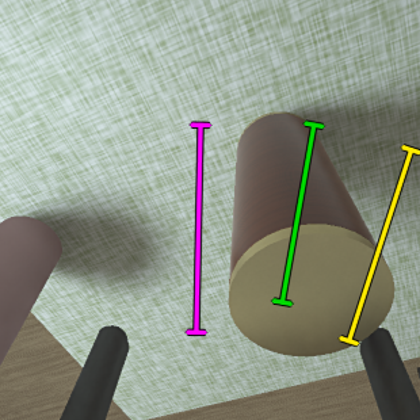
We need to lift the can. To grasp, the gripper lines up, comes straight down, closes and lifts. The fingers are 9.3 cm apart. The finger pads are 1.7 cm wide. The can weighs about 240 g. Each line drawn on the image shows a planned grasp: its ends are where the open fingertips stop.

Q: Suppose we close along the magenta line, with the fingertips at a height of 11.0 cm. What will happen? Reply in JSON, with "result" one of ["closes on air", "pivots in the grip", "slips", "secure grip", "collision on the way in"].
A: {"result": "closes on air"}
